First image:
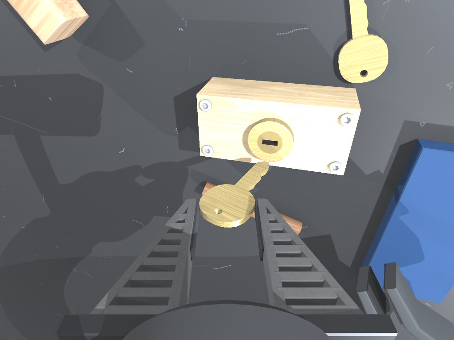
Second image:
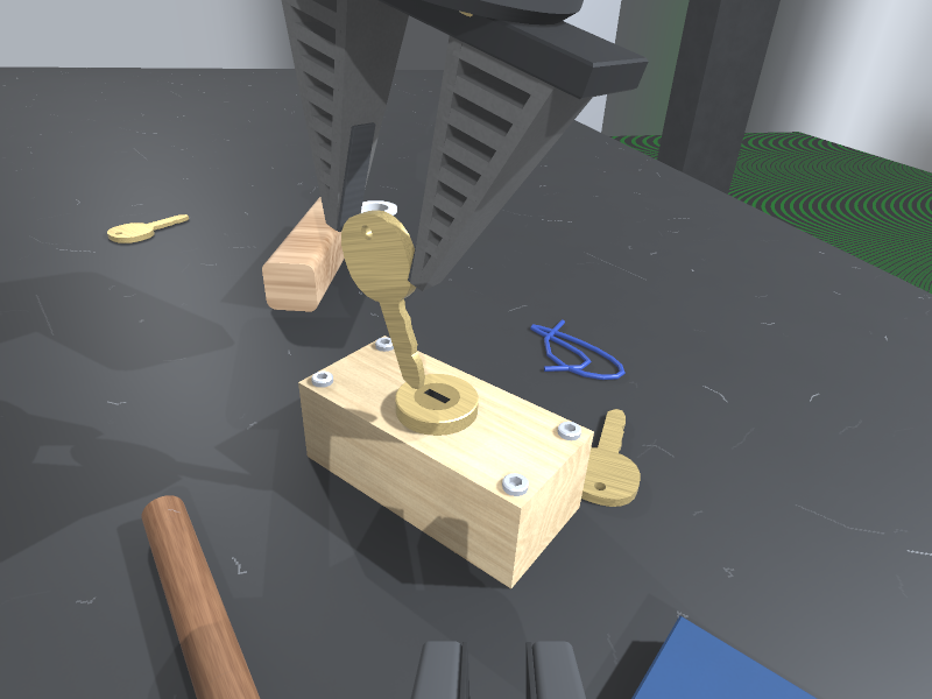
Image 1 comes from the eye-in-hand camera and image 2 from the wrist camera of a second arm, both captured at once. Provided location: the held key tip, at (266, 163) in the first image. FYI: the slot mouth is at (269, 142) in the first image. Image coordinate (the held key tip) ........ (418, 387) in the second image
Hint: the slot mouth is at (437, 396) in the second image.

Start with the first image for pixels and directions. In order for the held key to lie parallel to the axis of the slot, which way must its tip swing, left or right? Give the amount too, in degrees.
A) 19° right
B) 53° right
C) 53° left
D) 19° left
D

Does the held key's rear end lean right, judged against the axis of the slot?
No

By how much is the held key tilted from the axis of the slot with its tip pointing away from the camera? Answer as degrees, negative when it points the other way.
-5

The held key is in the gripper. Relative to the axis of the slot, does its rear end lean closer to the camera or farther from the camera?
Farther

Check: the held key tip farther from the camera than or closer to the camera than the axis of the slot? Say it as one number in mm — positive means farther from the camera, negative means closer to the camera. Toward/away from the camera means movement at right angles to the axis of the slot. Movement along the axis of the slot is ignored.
8.6
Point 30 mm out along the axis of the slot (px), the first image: (261, 172)
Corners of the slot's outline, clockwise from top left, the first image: (262, 139), (277, 141), (277, 145), (261, 144)
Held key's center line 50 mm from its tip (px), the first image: (213, 218)
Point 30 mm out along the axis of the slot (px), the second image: (439, 309)
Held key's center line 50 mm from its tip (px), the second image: (367, 218)
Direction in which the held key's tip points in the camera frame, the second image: [0.24, 0.91, 0.35]
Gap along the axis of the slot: 8.1 mm
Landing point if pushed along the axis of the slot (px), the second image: (418, 409)
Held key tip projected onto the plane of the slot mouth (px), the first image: (268, 155)

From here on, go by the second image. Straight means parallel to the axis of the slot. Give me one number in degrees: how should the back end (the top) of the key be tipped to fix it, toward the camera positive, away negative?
+11°
